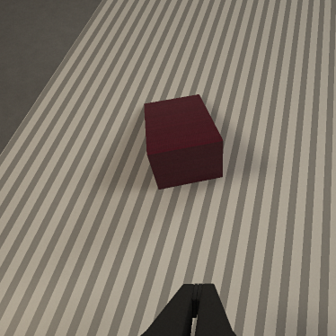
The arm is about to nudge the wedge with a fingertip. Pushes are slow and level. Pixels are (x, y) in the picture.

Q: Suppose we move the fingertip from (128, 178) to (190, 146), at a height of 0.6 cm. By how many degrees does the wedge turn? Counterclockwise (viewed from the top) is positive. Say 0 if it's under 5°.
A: 22
